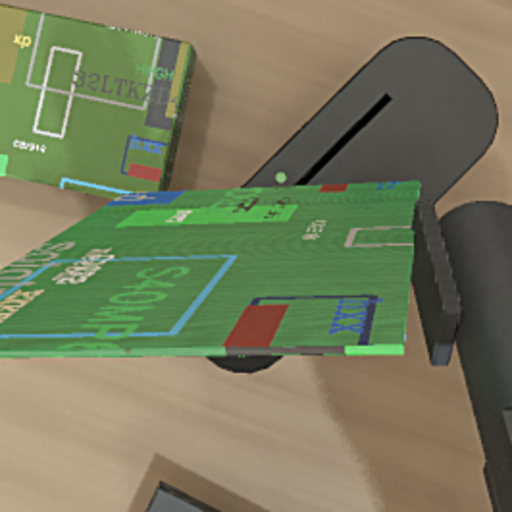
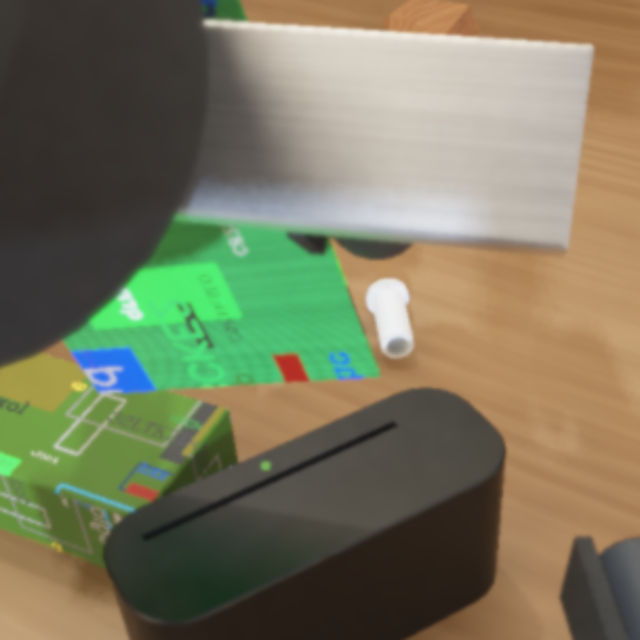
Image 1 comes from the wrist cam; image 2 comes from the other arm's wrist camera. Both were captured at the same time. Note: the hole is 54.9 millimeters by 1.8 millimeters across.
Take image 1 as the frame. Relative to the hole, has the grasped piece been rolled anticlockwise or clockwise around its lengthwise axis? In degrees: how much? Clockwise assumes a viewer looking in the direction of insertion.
Clockwise, 41°
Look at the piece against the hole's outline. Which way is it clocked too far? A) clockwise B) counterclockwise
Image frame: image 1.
A
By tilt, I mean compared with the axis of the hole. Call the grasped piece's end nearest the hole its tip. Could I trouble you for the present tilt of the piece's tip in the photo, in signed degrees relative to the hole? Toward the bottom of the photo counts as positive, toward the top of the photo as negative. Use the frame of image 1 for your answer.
-10°
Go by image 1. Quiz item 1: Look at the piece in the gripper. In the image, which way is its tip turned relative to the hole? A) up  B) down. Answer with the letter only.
A
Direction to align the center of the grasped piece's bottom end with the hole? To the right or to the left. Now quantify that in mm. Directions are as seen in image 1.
Right, 6 mm
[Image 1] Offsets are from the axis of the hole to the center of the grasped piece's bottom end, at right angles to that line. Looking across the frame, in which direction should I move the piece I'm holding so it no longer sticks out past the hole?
To the right.
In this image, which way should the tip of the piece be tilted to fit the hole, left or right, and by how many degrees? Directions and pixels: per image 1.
Left, 11 degrees
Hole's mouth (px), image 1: (293, 190)
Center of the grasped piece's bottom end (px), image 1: (268, 189)
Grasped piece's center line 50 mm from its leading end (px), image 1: (205, 259)
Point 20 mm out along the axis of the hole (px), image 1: (298, 192)
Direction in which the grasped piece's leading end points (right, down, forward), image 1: [0.19, -0.08, 0.98]
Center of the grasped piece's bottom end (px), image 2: (234, 384)
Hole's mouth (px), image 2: (274, 478)
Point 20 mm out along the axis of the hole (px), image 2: (264, 401)
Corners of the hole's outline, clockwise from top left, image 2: (144, 533), (391, 421), (396, 427), (147, 540)
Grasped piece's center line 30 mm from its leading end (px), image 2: (168, 264)
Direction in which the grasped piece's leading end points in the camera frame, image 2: [0.29, 0.61, 0.74]
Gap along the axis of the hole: 23 mm
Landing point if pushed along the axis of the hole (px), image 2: (248, 472)
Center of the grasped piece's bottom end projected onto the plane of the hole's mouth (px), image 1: (266, 188)
